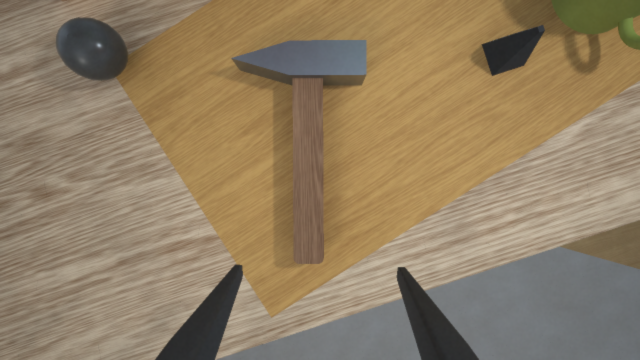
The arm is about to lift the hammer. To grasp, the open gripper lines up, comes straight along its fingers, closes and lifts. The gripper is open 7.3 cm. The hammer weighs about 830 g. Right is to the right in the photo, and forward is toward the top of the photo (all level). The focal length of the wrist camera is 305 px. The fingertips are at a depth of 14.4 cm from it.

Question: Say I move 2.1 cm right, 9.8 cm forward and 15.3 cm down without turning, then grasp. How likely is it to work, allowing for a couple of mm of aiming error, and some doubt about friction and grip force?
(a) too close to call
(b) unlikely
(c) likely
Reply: b

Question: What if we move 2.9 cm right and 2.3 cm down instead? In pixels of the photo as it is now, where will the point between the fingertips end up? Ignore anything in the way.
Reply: [372, 258]

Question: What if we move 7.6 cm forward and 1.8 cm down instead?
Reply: [319, 117]

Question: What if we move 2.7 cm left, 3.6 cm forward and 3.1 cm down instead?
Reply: [272, 192]

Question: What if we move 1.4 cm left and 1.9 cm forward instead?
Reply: [290, 231]
